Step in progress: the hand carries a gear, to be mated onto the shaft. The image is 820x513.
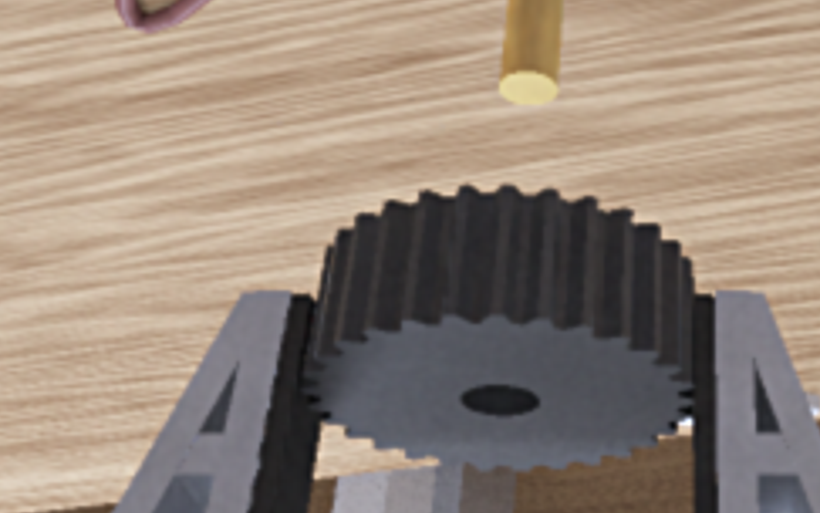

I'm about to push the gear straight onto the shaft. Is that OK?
Yes. It's lined up and straight, so guide it straight on.

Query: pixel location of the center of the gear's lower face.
(510,276)

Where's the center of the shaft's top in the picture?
(528,89)

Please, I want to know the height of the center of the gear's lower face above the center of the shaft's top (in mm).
18.6 mm

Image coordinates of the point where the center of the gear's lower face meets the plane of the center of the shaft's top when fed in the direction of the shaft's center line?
(527,87)

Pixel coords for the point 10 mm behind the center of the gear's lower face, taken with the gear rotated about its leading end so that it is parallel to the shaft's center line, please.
(500,396)
